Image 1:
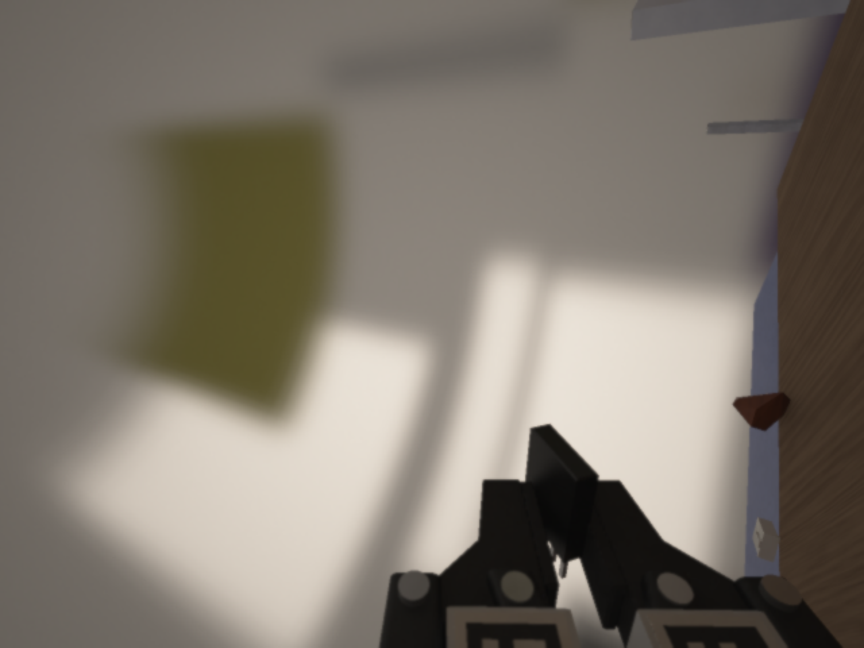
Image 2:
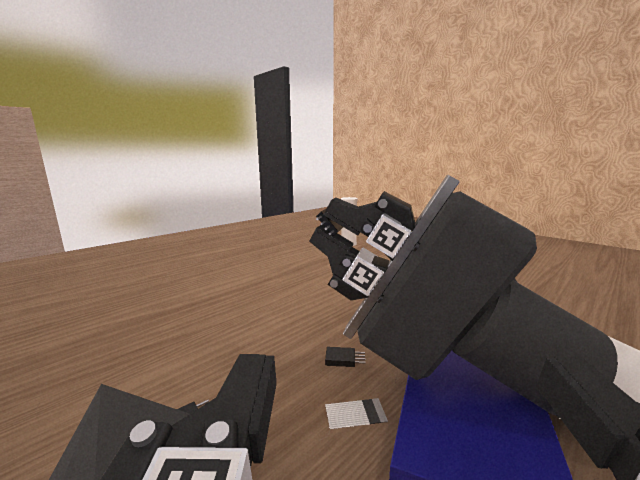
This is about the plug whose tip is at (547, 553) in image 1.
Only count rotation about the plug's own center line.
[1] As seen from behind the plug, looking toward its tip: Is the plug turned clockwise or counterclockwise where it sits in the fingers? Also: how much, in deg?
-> 19° counterclockwise

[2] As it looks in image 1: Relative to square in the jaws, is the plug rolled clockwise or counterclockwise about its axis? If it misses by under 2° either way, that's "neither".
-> Counterclockwise

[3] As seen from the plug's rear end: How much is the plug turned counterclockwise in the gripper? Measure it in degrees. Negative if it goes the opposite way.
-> 19
